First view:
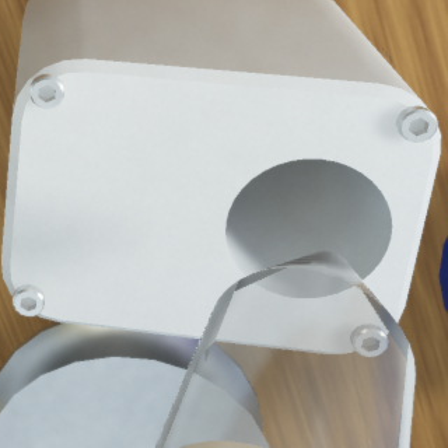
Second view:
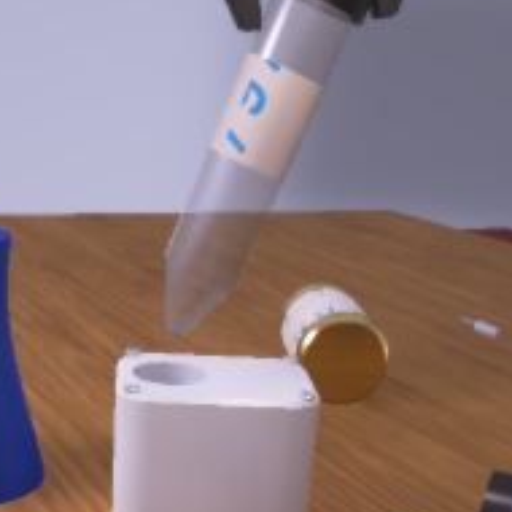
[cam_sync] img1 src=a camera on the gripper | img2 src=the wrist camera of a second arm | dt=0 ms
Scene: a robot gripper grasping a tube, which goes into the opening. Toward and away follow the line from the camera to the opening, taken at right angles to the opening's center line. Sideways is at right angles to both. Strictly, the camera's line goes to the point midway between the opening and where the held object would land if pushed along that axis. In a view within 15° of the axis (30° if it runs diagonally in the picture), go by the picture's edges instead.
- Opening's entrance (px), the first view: [307, 230]
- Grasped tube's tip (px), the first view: [327, 270]
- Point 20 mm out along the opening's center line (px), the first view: [338, 297]
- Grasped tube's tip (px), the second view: [173, 333]
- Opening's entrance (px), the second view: [170, 373]
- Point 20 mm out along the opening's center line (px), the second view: [172, 317]
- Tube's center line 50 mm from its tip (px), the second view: [233, 194]
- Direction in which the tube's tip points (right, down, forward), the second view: [-0.40, 0.85, 0.35]
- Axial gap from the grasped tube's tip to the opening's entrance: 1.48 cm
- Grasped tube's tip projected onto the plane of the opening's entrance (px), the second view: [171, 374]
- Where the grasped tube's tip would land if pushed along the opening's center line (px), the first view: [305, 222]
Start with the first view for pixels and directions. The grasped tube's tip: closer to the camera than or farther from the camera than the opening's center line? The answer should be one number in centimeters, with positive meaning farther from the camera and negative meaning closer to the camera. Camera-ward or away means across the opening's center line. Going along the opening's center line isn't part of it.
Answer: -0.16
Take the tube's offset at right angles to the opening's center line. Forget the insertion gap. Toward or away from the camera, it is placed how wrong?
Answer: Too much toward the camera
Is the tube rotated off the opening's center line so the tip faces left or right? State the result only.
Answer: Right
